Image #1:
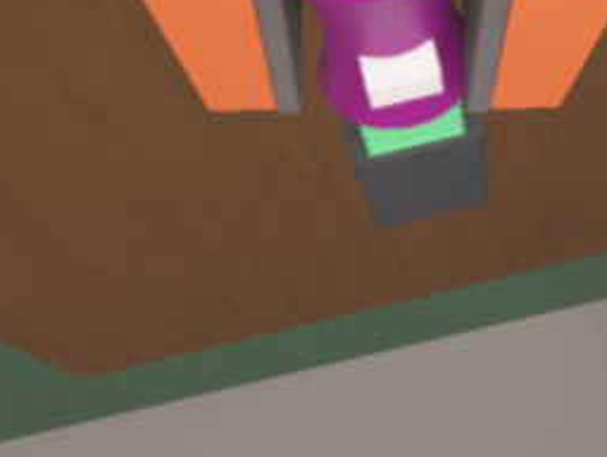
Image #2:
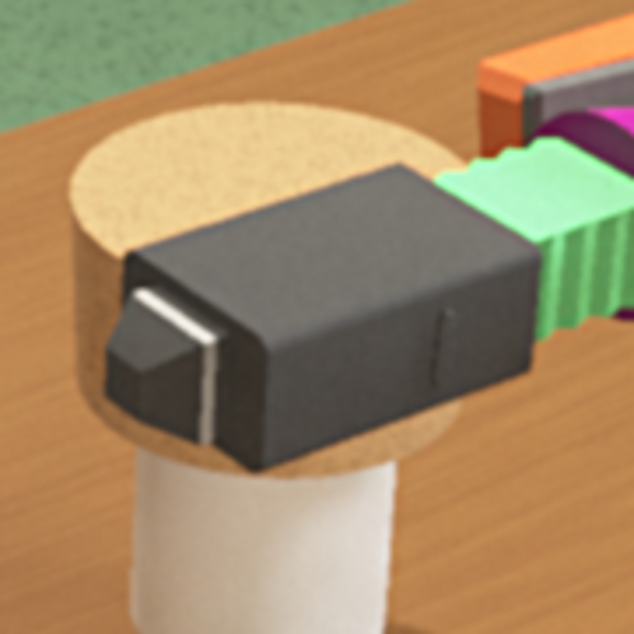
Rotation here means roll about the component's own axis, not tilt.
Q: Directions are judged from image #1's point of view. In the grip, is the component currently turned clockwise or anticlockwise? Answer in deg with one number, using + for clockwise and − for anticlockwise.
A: -12
